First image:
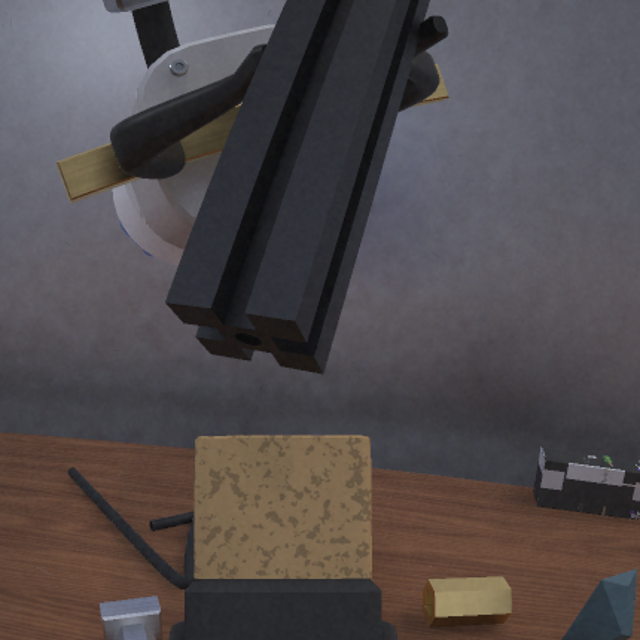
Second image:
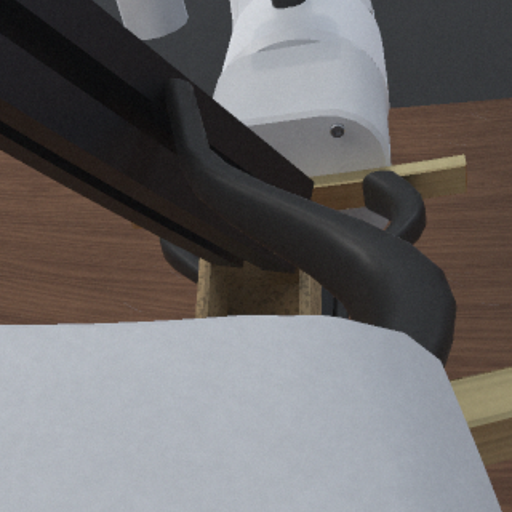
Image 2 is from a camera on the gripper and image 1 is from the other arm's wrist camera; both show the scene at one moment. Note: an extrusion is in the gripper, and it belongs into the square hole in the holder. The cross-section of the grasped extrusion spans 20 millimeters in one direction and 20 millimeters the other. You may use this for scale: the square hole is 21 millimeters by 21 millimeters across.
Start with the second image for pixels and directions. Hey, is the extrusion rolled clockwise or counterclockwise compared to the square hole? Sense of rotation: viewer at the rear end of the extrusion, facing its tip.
clockwise

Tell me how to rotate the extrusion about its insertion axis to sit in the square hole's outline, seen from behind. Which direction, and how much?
Counterclockwise, 15 degrees

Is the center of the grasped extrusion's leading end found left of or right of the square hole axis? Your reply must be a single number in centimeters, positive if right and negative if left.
1.0

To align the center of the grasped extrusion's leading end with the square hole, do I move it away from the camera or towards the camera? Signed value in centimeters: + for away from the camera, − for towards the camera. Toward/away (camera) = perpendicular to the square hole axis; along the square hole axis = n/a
-0.8

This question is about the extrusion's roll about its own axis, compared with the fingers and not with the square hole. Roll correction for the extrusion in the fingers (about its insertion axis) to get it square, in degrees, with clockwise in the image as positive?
-24°

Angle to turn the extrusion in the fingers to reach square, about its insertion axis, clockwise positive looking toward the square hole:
-24°
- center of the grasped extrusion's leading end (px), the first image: x=248, y=339
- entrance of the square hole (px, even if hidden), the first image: x=282, y=447
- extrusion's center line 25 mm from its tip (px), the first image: x=292, y=204
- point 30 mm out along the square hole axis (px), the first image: x=282, y=277
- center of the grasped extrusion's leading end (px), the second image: x=263, y=224
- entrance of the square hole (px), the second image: x=252, y=301
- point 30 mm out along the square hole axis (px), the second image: x=221, y=254
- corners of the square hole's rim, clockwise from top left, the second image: x=209, y=261, x=298, y=254, x=297, y=342, x=203, y=347
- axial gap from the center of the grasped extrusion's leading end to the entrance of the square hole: 1.5 cm
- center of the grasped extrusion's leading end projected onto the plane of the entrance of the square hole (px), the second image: x=276, y=249
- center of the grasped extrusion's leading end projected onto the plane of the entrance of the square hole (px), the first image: x=247, y=436
